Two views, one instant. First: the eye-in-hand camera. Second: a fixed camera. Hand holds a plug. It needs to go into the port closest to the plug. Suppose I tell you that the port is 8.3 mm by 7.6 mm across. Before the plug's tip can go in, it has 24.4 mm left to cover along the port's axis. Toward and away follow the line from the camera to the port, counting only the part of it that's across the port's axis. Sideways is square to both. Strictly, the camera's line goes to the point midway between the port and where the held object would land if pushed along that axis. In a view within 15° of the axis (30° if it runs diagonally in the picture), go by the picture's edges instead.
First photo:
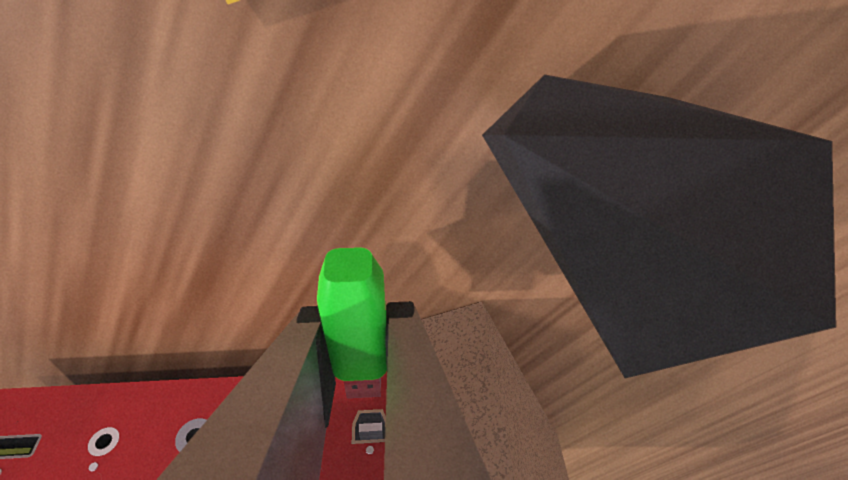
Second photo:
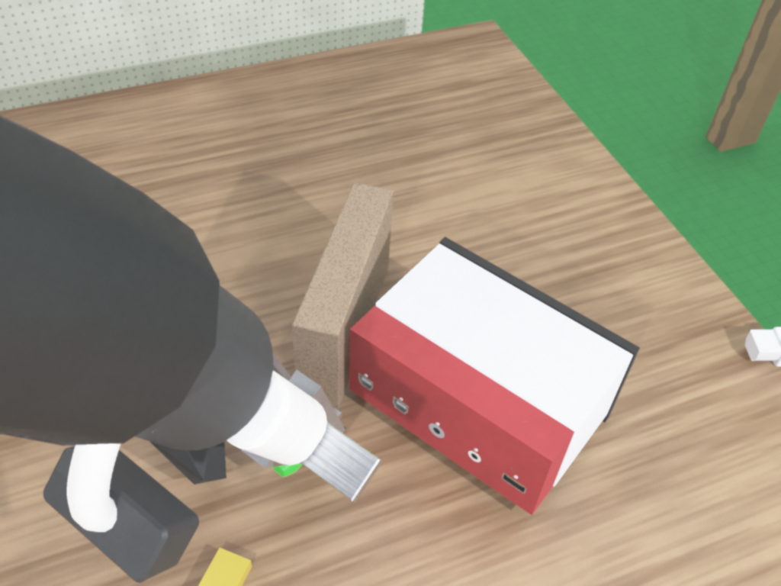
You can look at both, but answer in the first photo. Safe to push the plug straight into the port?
Yes. It's lined up and straight, so push it straight in.

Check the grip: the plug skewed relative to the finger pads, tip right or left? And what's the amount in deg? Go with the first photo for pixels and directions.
Left, 0.8°
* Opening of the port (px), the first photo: (370,426)
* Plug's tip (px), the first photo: (364,383)
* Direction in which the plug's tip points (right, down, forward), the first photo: [-0.02, 0.69, 0.72]
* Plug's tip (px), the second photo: (336,411)
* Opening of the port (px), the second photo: (365,382)
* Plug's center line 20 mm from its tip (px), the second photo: (310,437)
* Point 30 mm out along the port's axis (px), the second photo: (329,418)
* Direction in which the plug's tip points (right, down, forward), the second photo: [0.62, -0.57, 0.54]
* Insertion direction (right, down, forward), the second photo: [0.61, -0.57, 0.54]
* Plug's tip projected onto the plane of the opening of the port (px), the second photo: (365,382)
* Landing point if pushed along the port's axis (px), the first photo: (370,425)
